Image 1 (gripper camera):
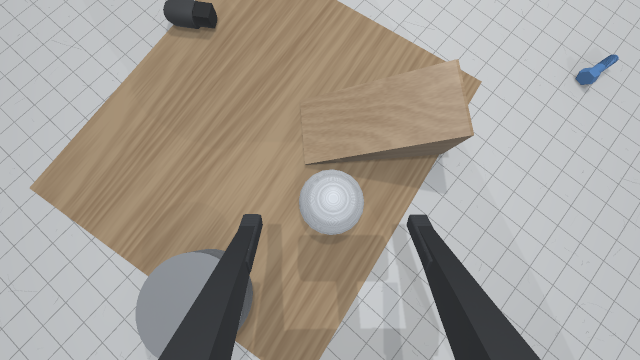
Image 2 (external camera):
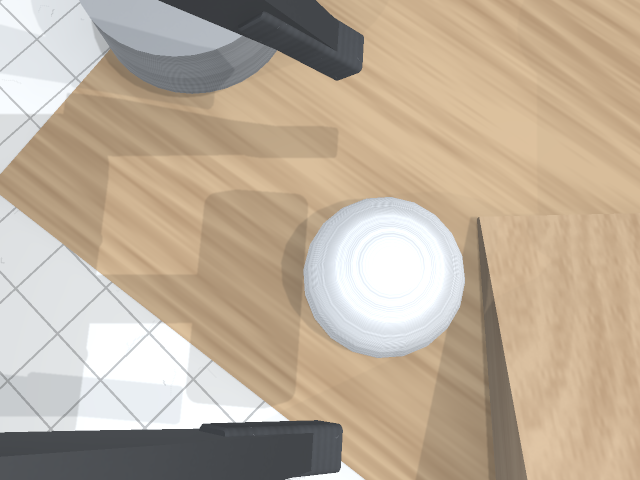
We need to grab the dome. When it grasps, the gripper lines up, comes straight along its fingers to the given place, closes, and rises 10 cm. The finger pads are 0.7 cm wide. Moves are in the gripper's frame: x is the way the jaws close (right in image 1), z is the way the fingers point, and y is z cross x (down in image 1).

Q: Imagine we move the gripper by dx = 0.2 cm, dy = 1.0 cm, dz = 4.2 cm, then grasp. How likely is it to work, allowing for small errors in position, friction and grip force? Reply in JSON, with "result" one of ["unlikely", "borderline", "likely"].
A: {"result": "borderline"}

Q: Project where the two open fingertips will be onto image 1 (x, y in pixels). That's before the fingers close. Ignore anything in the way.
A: [277, 189] and [390, 189]

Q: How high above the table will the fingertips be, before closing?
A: 1.5 cm

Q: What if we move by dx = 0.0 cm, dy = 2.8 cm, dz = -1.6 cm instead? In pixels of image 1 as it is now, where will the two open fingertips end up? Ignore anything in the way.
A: [263, 275] and [405, 274]

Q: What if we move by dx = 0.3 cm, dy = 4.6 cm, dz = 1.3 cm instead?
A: [277, 254] and [392, 254]

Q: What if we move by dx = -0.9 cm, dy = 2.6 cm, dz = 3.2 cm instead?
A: [262, 215] and [375, 215]

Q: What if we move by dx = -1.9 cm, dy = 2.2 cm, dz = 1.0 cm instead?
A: [239, 234] and [367, 234]

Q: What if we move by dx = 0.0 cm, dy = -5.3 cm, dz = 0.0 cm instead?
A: [247, 132] and [431, 133]

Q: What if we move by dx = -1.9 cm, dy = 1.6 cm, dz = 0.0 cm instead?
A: [234, 239] and [371, 239]

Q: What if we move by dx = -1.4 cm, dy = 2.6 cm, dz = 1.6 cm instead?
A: [250, 232] and [372, 232]

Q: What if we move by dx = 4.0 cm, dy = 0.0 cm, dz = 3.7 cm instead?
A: [329, 183] and [448, 183]
